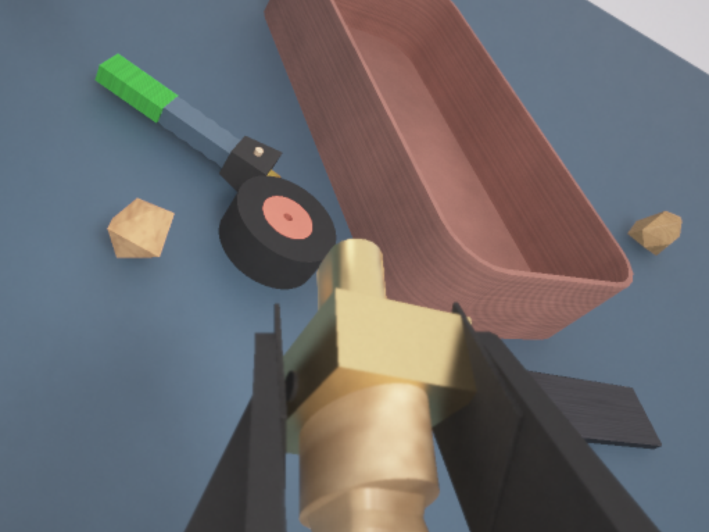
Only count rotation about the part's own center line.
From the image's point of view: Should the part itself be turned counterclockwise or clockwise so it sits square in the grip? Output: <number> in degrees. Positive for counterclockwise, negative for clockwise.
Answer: 18
